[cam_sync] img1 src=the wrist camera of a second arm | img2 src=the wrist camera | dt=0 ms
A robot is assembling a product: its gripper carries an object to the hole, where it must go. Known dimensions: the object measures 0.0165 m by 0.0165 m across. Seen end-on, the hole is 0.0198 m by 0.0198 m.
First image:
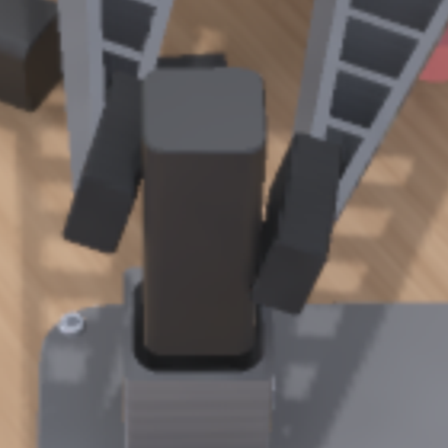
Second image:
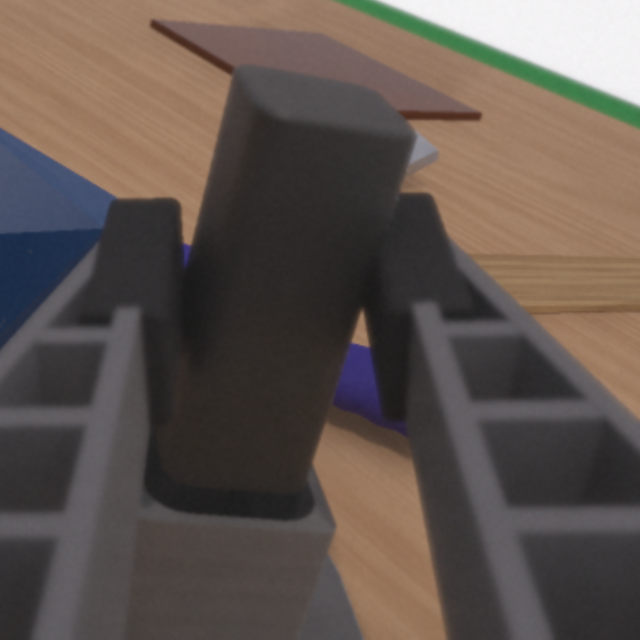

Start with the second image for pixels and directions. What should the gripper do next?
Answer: It's lined up and straight, so slide it straight in.

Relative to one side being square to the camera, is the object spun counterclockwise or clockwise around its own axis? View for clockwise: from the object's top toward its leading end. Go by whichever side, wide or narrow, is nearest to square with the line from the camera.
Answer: counterclockwise

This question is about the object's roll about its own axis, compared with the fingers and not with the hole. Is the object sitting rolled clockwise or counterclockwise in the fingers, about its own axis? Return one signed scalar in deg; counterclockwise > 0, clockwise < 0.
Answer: 11

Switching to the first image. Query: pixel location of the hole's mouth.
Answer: (197, 322)

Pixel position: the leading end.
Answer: (198, 314)

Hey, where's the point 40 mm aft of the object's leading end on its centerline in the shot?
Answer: (204, 120)

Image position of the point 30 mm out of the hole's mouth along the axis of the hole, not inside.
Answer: (201, 182)

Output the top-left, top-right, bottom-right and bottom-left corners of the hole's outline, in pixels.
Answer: (132, 273), (260, 273), (266, 372), (132, 373)

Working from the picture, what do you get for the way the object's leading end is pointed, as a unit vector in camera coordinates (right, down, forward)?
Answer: [-0.01, 0.61, 0.79]

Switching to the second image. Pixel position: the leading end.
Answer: (226, 446)

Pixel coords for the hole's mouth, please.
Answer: (222, 460)

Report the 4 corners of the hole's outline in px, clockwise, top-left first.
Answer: (130, 402), (284, 418), (324, 524), (146, 510)

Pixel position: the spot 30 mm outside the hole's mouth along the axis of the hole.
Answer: (288, 226)

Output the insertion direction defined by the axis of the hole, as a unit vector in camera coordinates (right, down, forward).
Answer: [-0.23, 0.90, 0.38]

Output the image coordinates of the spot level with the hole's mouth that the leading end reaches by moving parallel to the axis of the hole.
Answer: (222, 459)

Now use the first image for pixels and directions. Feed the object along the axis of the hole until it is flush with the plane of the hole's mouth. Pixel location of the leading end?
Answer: (197, 322)
